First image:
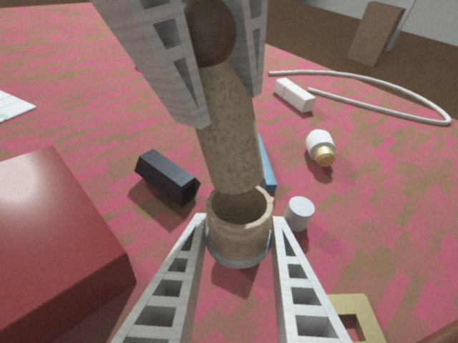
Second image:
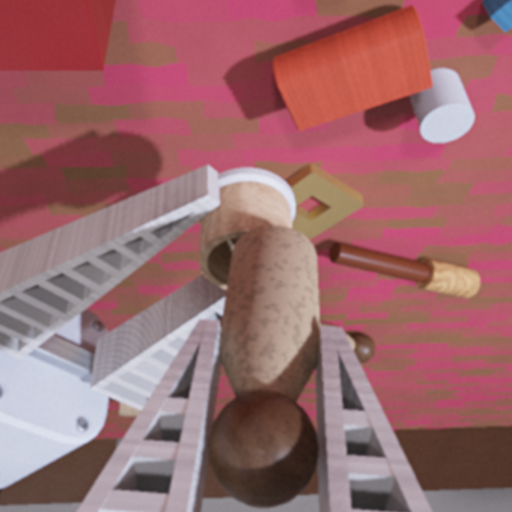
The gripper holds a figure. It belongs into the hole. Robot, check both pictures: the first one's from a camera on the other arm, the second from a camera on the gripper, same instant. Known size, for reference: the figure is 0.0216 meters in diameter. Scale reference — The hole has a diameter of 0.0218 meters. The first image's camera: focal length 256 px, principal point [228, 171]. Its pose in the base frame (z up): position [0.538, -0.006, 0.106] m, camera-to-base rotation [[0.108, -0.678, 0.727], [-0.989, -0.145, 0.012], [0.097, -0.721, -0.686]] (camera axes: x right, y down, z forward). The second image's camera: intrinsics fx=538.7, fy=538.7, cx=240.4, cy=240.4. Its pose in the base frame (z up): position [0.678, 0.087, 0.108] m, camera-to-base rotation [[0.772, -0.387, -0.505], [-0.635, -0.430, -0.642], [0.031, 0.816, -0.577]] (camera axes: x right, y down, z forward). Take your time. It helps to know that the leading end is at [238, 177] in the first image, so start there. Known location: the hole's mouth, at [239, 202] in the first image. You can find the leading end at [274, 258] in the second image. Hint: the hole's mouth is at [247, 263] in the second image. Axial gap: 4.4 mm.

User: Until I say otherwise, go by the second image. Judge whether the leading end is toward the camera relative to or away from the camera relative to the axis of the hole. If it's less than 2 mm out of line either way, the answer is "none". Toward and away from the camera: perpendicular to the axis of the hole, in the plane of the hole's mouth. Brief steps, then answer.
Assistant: The second image: leading end at [274, 258], hole at [247, 263]
The first image: leading end at [238, 177], hole at [239, 202]
Let g be the gap along the axis, d the offset away from the second image's camera, and s the offset to the right in the second image
s ≈ 7.2 mm
In the second image it looks -1.3 mm out along the axis: 0.76 g + 0.65 d - 0.02 s = -1.3
In the first image it looks 10.2 mm out along the axis: 0.69 g - 0.46 d + 0.55 s = 10.2
Solving: g = 4.4 mm, d = -6.9 mm
Answer: toward

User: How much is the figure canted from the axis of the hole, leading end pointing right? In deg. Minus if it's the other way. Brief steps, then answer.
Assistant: Leading end at [274, 258]
50 mm back along its center line: [264, 429]
If it were straight, that would be at [286, 454]
The difference has a component of 22.0 px left
At about 5.36 px/mm, that's 22.0 / 5.36 = 4.1 mm
Its back end leans asin(4.1 / 50) = 5° that way, so its leading end points right
Answer: 5

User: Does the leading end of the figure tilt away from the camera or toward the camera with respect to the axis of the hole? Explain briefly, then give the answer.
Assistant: If it were straight, the figure would be seen about 49° from end-on
It's seen about 38° from end-on
Its back end leans 49 - 38 = 11° toward the camera, so its leading end points away from the camera
Answer: away
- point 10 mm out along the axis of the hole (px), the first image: [239, 183]
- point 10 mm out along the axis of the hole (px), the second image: [247, 293]
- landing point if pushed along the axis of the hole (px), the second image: [273, 245]
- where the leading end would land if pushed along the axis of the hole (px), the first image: [238, 185]
